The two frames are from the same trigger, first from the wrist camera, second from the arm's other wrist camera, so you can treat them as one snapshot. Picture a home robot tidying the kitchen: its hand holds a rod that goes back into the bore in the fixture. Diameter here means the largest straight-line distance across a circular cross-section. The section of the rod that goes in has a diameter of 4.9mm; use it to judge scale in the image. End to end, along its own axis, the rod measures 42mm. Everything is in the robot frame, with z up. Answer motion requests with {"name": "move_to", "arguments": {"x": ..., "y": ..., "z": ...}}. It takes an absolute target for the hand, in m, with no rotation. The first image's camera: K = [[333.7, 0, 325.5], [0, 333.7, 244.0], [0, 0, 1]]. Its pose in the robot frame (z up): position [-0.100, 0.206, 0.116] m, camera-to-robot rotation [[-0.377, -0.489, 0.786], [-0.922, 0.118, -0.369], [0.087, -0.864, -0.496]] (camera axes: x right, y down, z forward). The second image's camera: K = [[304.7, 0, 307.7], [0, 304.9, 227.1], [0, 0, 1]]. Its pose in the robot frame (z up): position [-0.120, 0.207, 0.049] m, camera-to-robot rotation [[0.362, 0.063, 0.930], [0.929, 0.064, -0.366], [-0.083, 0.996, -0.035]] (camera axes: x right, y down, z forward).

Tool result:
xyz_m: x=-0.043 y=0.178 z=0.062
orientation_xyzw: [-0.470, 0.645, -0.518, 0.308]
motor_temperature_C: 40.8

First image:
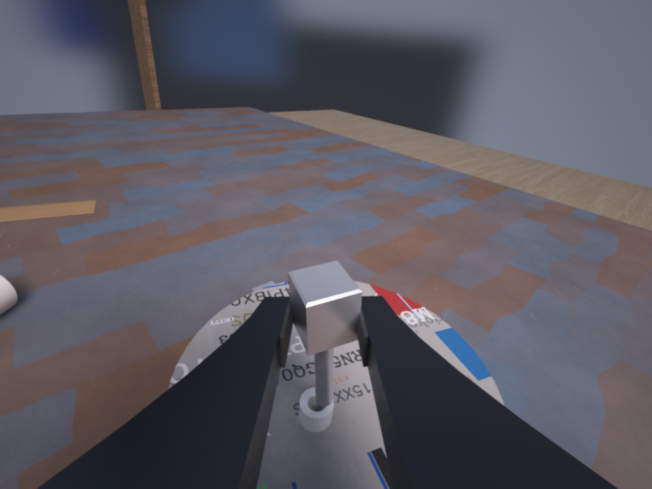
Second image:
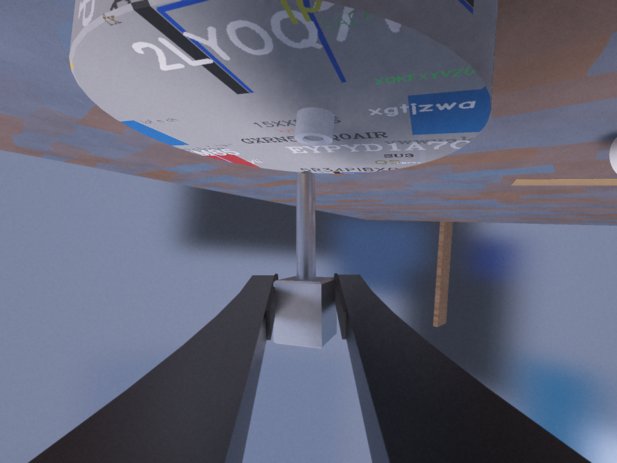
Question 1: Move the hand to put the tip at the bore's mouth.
{"name": "move_to", "arguments": {"x": -0.036, "y": 0.177, "z": 0.051}}

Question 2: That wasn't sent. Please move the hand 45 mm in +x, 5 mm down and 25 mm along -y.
{"name": "move_to", "arguments": {"x": 0.002, "y": 0.153, "z": 0.057}}
